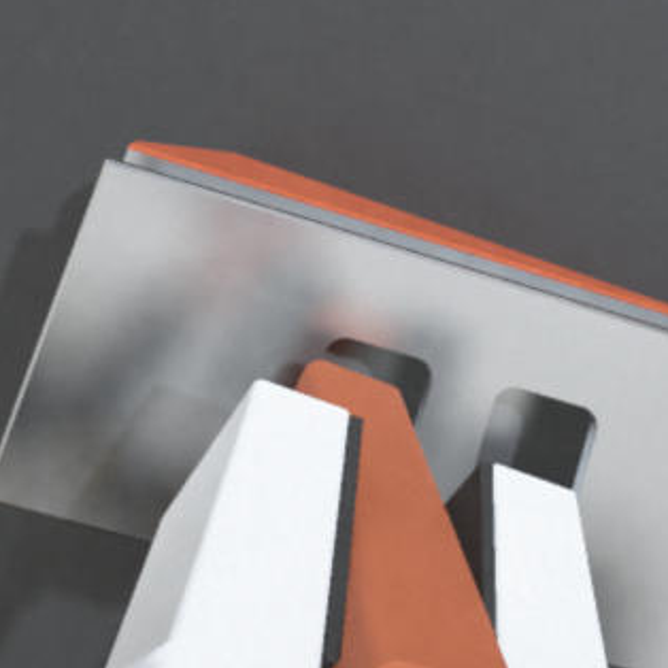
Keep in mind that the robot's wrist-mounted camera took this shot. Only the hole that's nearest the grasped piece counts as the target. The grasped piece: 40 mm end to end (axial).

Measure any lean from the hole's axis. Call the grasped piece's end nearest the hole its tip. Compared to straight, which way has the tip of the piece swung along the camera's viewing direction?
Toward the camera

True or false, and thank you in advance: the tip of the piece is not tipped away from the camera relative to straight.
True

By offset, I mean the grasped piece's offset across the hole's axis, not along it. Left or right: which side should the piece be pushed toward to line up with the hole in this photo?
right

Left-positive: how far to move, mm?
-3 mm

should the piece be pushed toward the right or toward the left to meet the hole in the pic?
toward the right

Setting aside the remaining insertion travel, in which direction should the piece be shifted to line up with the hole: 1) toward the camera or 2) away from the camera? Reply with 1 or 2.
2

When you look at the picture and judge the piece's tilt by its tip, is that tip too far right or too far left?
The tip is too far left.

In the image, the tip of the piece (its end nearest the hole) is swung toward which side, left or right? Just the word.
left

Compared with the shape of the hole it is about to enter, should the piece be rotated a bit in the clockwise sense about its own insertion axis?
No

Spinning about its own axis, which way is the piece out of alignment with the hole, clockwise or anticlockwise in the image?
It's out clockwise.
